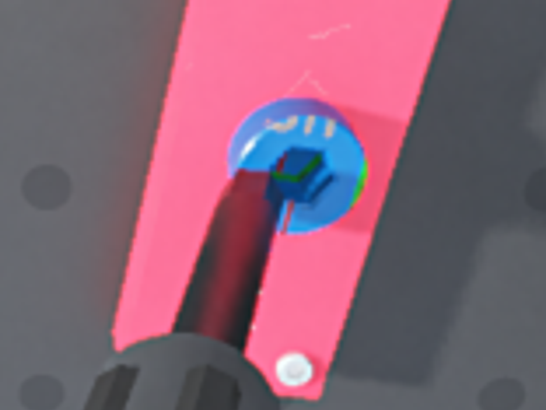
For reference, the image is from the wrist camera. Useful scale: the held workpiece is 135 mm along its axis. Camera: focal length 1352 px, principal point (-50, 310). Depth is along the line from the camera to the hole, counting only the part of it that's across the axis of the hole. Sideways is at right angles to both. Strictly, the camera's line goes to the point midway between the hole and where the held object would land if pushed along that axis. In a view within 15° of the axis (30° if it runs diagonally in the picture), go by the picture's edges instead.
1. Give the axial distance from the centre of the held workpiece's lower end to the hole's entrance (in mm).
5.5
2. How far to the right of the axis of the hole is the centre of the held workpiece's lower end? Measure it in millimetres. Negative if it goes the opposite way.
-7.0
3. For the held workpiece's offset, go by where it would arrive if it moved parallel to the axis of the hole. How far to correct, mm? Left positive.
-7.0 mm
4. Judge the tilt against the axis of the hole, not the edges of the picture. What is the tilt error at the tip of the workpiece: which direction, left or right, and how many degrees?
Right, 13°
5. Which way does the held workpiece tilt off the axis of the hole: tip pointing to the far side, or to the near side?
far side
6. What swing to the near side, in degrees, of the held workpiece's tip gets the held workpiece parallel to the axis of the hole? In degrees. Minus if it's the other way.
9
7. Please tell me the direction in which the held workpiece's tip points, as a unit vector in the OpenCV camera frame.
[0.30, -0.46, 0.84]
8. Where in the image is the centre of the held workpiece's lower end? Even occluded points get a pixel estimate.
(252, 194)
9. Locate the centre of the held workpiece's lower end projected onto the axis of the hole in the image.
(308, 194)
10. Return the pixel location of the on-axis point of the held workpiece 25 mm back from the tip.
(229, 271)
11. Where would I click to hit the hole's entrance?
(301, 178)
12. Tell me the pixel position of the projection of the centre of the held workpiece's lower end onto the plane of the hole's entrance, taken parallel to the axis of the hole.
(246, 177)
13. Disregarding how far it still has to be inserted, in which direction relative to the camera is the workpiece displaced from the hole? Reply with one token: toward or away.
toward
